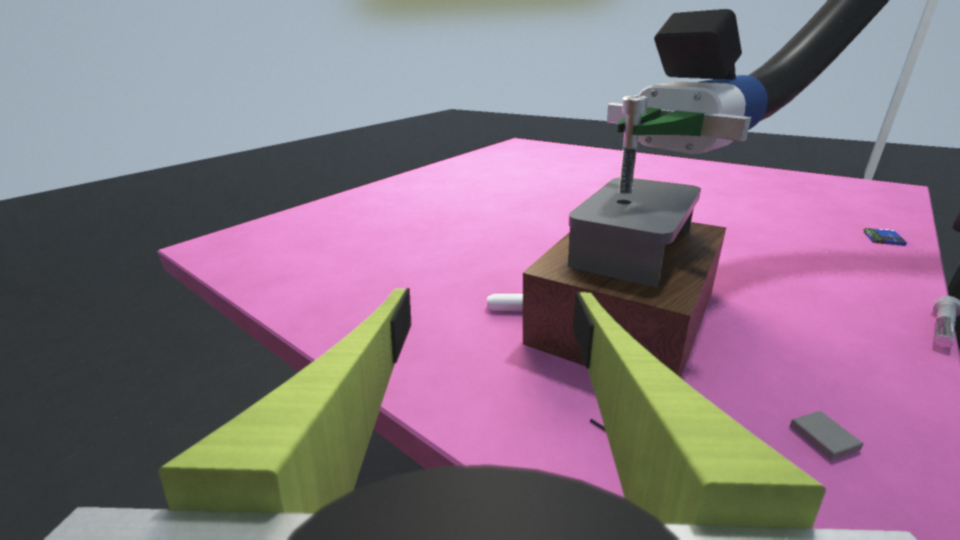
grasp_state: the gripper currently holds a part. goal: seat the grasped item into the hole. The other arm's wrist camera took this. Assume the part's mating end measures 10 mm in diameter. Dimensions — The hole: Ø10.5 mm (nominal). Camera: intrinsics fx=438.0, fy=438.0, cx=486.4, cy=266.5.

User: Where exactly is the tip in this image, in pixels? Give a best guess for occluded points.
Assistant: (625, 192)

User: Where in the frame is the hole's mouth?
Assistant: (623, 202)

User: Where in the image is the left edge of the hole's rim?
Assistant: (616, 201)

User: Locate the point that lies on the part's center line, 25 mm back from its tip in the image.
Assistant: (628, 157)

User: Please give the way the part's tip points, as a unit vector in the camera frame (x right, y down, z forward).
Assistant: [0.04, 0.88, 0.47]

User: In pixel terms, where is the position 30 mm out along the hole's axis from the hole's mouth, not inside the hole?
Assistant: (628, 160)

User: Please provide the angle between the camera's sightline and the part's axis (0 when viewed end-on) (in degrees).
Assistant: 72

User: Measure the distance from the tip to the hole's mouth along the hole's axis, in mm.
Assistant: 7.1

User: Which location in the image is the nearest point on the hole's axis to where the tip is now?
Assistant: (624, 192)

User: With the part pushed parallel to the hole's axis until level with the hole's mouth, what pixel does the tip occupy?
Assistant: (624, 201)
